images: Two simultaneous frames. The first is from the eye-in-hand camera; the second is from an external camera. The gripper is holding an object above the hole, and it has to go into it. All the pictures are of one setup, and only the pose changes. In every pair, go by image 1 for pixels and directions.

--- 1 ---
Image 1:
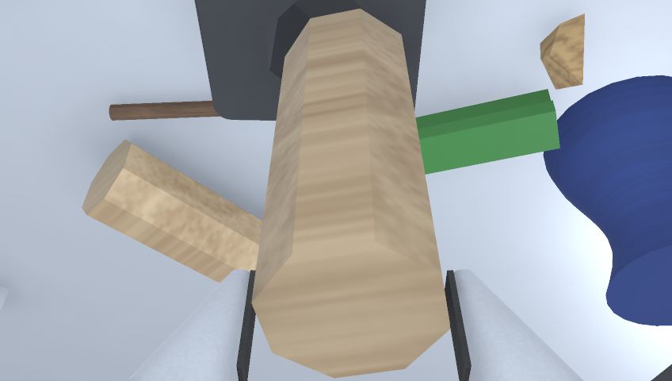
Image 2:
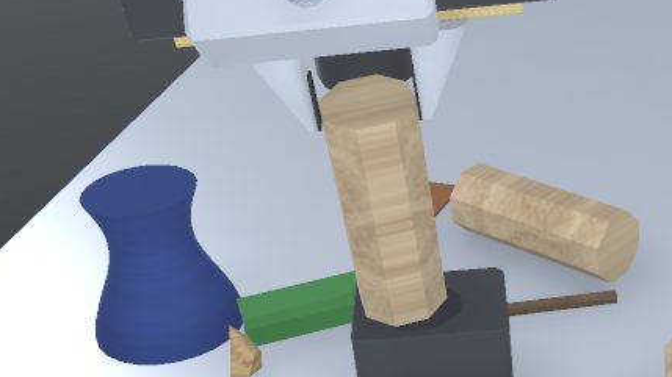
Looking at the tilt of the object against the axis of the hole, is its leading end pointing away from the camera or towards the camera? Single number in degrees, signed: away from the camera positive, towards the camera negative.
10

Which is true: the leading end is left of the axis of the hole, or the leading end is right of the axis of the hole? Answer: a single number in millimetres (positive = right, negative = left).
6.9
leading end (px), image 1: [347, 67]
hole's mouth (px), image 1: [327, 51]
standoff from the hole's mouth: 4.3 mm

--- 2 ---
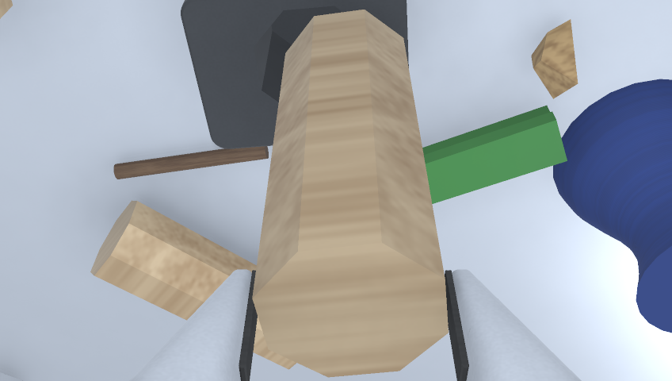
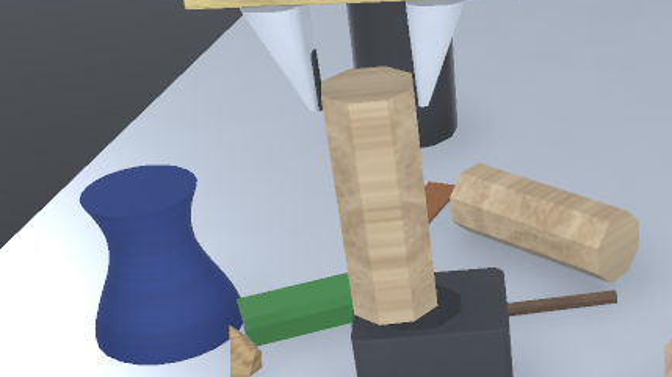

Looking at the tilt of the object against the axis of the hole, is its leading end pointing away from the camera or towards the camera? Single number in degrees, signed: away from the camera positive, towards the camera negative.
0

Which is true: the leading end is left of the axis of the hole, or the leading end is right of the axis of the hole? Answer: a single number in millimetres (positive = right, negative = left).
10.4
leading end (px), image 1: [347, 67]
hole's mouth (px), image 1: [315, 64]
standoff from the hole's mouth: 3.9 mm

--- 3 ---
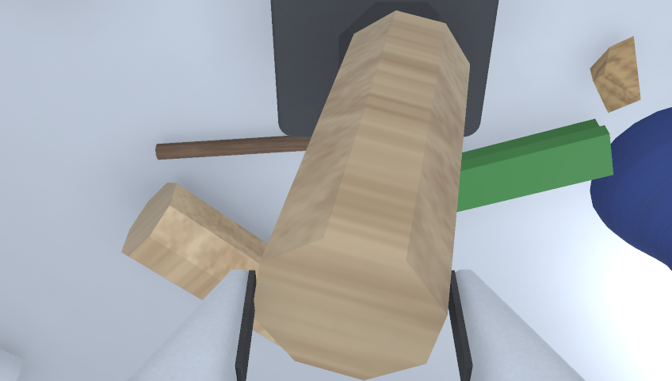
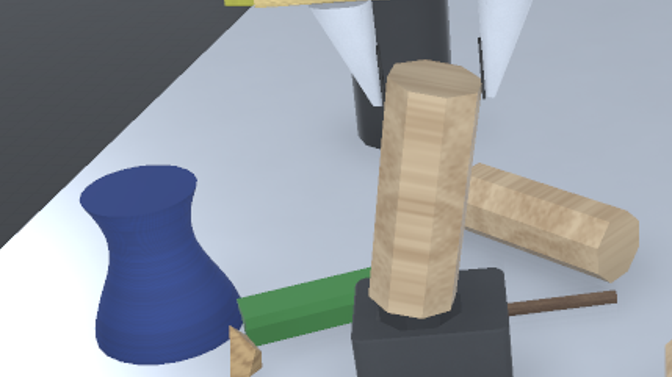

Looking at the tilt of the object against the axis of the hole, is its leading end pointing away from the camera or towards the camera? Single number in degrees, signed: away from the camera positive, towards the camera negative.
2

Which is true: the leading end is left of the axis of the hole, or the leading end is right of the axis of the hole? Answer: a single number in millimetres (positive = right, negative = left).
1.9
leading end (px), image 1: [405, 70]
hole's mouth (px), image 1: [397, 58]
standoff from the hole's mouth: 6.1 mm
